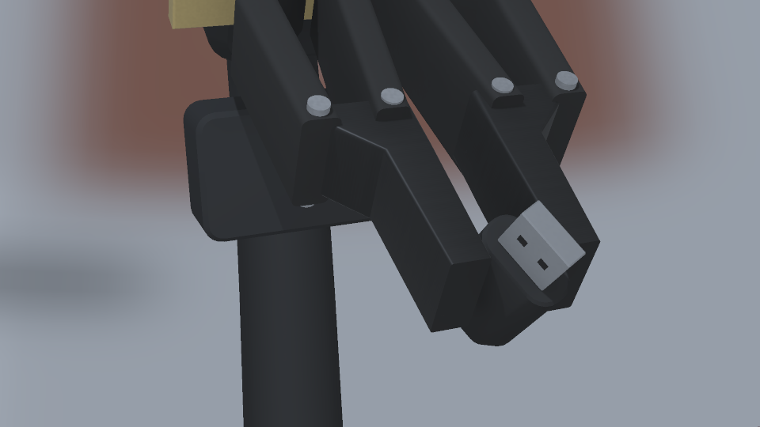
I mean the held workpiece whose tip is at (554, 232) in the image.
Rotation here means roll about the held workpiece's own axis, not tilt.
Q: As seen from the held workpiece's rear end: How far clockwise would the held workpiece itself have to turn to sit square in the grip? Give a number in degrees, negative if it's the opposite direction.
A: -27
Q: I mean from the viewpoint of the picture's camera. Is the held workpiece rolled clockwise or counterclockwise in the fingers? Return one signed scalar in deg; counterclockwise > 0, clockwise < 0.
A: 27
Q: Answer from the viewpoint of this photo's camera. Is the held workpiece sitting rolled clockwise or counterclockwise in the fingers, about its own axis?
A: counterclockwise
